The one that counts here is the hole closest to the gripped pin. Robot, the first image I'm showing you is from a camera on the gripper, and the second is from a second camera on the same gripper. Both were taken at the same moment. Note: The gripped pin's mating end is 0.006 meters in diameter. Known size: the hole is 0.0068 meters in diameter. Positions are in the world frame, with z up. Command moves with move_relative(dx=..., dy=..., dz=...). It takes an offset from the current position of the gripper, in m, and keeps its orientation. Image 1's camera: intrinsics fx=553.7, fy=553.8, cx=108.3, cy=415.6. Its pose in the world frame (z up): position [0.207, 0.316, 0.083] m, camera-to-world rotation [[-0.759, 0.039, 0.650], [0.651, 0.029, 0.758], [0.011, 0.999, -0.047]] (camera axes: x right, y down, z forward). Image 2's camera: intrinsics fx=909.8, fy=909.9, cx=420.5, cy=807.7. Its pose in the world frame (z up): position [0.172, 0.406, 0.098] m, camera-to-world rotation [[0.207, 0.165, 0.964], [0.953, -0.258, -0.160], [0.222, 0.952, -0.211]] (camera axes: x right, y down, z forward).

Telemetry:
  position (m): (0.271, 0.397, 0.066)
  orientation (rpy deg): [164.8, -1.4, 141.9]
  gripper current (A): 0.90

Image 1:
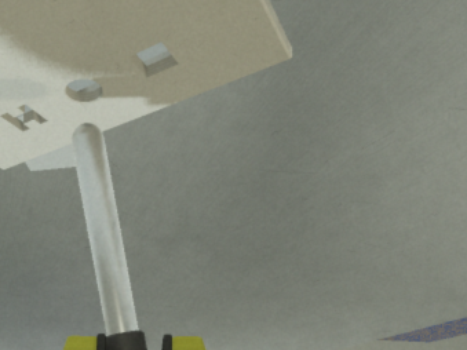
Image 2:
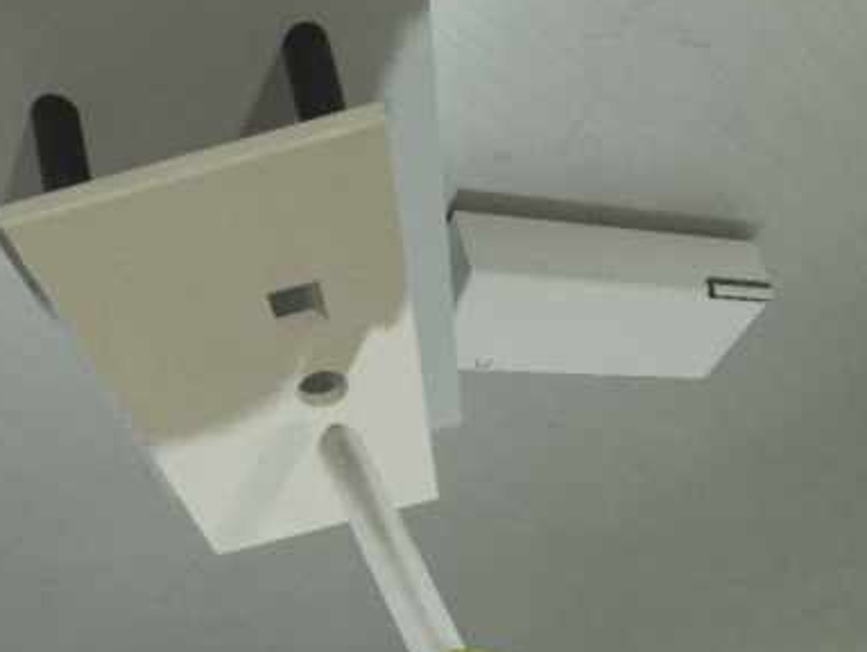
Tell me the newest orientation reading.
[164.8, -1.4, 141.9]
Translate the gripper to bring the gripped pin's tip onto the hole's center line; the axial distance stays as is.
move_relative(dx=0.000, dy=0.000, dz=0.000)
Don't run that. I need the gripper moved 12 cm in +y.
move_relative(dx=0.000, dy=0.120, dz=0.000)
